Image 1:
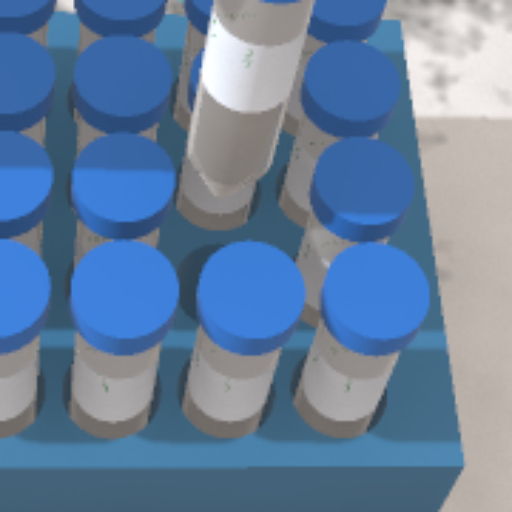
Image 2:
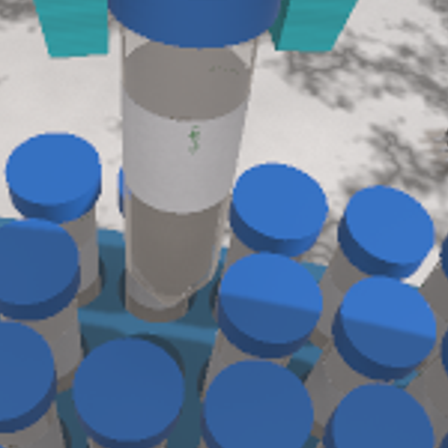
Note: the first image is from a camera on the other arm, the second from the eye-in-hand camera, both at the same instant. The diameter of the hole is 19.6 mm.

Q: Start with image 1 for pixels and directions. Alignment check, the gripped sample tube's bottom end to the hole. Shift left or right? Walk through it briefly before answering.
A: Tip at [221, 188], hole at [221, 286]
Gap along the axis ≈ 37.9 mm
Pushed straight in, it lands at [202, 282]
Its miss has a component of 19.2 px left
Scale that way ≈ 4.85 px/mm
Offset = 19.2 / 4.85 = 4.0 mm
=> Right

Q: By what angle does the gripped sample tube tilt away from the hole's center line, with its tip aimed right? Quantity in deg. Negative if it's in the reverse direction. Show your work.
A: Tip at [221, 188]
50 mm back along its center line: [256, 32]
If it were straight, that would be at [253, 33]
The difference has a component of 3.1 px right
At about 6.04 px/mm, that's 3.1 / 6.04 = 0.5 mm
Its upper end leans asin(0.5 / 50) = 1° that way, so its tip points left
=> -1

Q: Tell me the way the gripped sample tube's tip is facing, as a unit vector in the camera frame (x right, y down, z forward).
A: [-0.12, 0.65, 0.76]

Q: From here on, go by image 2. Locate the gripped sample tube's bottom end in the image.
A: [168, 296]

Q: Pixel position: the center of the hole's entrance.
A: [143, 370]

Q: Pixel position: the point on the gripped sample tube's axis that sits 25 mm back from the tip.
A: [174, 220]

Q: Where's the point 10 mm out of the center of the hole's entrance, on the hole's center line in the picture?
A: [144, 352]

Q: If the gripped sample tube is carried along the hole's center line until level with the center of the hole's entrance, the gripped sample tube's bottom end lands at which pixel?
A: [159, 375]
